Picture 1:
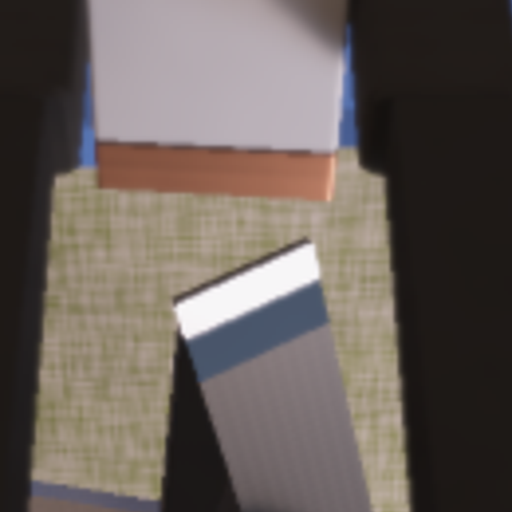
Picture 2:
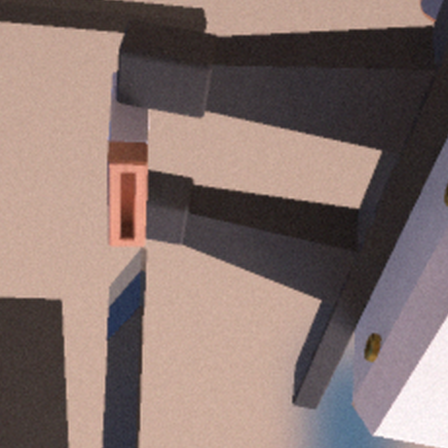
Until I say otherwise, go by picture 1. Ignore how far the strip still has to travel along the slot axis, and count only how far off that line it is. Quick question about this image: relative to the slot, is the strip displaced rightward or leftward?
It's displaced rightward.

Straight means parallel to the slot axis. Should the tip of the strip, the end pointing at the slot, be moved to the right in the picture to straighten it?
Yes

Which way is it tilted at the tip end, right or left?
left
